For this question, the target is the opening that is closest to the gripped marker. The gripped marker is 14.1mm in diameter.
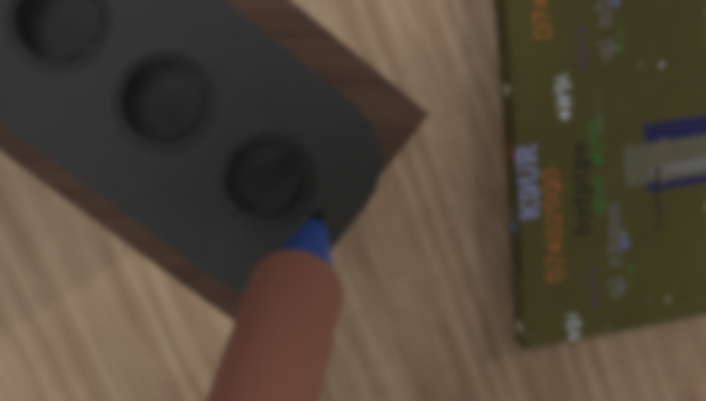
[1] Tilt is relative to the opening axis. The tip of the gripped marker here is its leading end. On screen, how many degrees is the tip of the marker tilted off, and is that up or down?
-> 13°, up

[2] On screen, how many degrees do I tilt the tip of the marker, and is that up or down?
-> 13°, down

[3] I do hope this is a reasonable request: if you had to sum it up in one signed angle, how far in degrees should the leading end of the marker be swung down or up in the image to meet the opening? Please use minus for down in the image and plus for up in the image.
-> -13°

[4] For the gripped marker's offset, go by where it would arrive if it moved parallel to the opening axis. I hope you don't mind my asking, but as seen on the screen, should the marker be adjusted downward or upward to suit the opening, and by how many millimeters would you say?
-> Upward, 1.6 mm

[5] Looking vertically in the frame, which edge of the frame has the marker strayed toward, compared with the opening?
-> The bottom edge

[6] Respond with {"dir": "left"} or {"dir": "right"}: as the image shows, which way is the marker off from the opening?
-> {"dir": "right"}

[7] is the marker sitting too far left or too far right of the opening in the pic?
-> too far right

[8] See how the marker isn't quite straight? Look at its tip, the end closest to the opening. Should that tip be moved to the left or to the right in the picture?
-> Left

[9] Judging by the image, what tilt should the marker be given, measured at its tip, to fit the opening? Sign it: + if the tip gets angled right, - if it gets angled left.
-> -20°

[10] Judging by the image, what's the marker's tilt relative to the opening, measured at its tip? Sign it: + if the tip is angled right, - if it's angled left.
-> 20°
